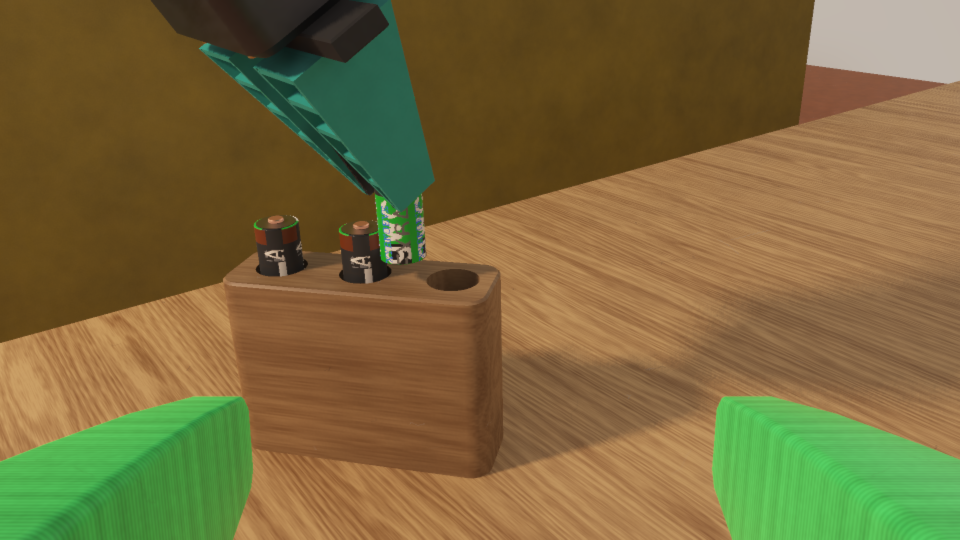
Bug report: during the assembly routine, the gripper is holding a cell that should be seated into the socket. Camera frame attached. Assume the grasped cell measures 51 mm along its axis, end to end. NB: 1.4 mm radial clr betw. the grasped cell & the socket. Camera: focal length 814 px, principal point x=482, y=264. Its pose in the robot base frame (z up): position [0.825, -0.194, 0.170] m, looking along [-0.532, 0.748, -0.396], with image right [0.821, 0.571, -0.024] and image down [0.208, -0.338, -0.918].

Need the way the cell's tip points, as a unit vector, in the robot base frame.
[0.03, -0.02, -1.00]
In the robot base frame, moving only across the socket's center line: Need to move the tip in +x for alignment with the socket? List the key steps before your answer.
Move right ≈ 15.1 mm, along [0.77, 0.64, 0.00]
Move away from the camera ≈ -1.9 mm, along [-0.64, 0.77, 0.00]
x: 15.1 × 0.77 + -1.9 × -0.64 = 12.8 mm
Answer: yes
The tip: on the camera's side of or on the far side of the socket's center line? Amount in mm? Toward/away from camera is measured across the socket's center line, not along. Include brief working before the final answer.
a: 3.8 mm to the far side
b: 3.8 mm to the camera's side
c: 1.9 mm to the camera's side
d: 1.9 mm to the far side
Tip at x=403, y=257, socket at x=453, y=279
Gap along the axis ≈ 7.8 mm
Pushed straight in, it lands at x=405, y=279
Its miss has a component of 2.5 px away from the camera
Scale that way ≈ 1.29 px/mm
Offset = 2.5 / 1.29 = 1.9 mm
Answer: d
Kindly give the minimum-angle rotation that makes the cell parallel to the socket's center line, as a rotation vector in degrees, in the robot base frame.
[1, 2, 0]
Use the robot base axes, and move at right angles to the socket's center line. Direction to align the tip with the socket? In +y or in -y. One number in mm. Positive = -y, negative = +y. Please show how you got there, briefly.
Move right ≈ 15.1 mm, along [0.77, 0.64, 0.00]
Move away from the camera ≈ -1.9 mm, along [-0.64, 0.77, 0.00]
y: 15.1 × 0.64 + -1.9 × 0.77 = 8.2 mm
Answer: -8.2
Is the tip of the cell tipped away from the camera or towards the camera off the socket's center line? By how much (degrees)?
towards, 2°
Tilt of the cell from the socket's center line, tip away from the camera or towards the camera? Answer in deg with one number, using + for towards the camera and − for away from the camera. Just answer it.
2
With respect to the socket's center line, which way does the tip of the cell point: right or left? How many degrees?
right, 1°
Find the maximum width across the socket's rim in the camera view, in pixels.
53 px
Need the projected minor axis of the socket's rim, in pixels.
22 px
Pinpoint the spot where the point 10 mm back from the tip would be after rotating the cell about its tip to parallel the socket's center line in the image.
x=401, y=227
